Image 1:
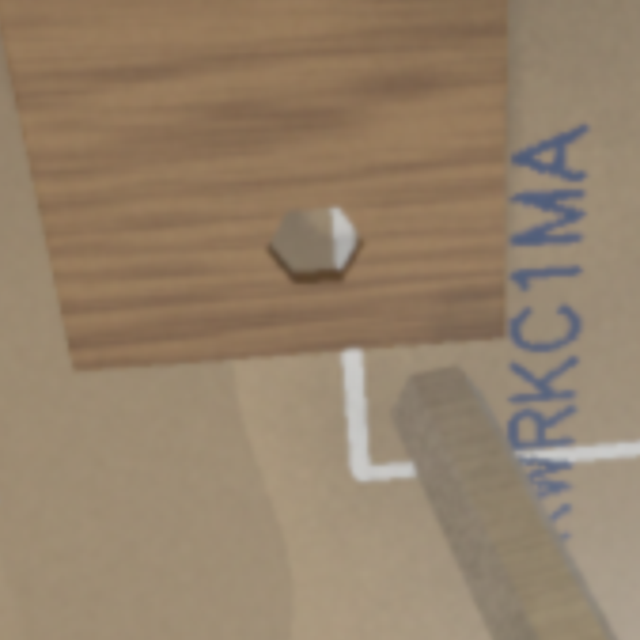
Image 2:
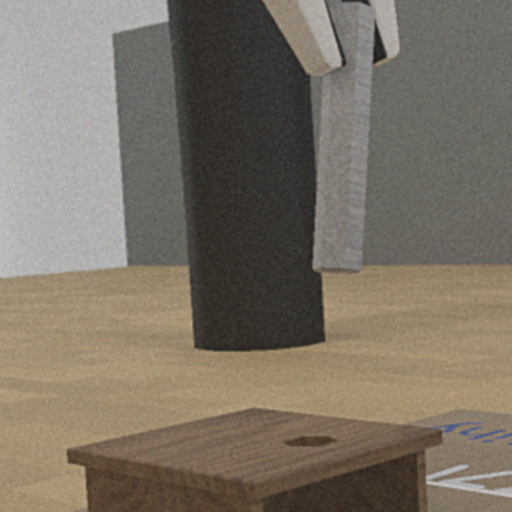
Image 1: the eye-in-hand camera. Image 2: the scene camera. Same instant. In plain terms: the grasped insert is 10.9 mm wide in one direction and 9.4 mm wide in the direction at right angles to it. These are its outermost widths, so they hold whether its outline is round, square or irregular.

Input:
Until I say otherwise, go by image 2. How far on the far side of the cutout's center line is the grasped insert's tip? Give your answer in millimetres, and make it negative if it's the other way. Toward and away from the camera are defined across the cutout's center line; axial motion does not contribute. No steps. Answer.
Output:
8.4
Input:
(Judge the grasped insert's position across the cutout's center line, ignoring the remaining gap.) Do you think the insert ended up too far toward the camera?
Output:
No
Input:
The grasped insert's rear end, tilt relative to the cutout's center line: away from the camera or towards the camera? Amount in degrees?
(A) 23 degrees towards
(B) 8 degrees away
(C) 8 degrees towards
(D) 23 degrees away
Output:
B
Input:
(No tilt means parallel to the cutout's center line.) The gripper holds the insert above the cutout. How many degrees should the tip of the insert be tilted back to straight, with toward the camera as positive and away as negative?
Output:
-8°
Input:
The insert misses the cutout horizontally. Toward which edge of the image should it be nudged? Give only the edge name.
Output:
left
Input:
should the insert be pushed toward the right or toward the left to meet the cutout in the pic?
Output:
toward the left
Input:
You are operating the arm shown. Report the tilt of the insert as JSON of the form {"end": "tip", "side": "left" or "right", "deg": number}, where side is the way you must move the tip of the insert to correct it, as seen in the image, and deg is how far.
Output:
{"end": "tip", "side": "right", "deg": 6}
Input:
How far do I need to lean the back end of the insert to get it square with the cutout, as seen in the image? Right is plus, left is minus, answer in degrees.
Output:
-6°
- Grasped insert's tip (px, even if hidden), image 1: (435, 401)
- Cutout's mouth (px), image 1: (315, 246)
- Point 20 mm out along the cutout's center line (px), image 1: (324, 333)
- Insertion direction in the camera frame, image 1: [-0.19, -0.61, 0.77]
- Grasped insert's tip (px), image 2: (336, 272)
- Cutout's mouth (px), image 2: (309, 441)
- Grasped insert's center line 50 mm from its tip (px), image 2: (348, 46)
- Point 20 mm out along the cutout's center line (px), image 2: (305, 349)
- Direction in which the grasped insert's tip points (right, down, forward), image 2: [-0.05, 1.00, -0.03]
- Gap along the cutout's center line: 35.5 mm
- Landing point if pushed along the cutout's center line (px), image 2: (344, 432)
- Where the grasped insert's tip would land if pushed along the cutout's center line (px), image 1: (404, 240)
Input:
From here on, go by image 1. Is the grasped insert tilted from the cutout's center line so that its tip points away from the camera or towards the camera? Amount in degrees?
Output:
0 degrees
